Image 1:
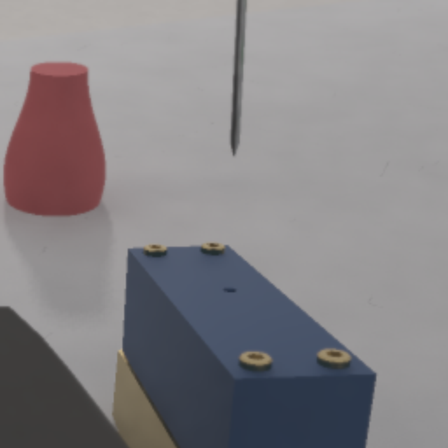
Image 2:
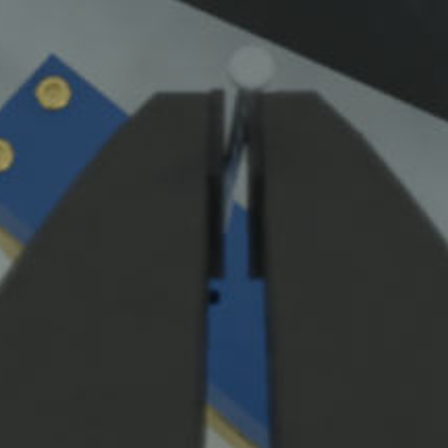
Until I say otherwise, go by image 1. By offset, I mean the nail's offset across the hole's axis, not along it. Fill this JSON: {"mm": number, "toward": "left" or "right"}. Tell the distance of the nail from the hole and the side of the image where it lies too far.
{"mm": 2, "toward": "left"}

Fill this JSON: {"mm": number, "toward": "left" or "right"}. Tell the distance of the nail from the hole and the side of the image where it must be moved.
{"mm": 2, "toward": "right"}

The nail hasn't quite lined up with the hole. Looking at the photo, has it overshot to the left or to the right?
It has overshot to the left.

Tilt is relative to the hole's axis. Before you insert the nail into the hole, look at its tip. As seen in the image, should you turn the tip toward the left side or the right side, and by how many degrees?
The left side, 2.3 degrees

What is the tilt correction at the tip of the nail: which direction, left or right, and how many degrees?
Left, 2.3°

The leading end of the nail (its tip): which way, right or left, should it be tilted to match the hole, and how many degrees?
Left, 2.3°

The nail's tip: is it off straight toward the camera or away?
Toward, by 2.8°.

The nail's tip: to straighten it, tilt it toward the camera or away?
Away, by 2.8°.
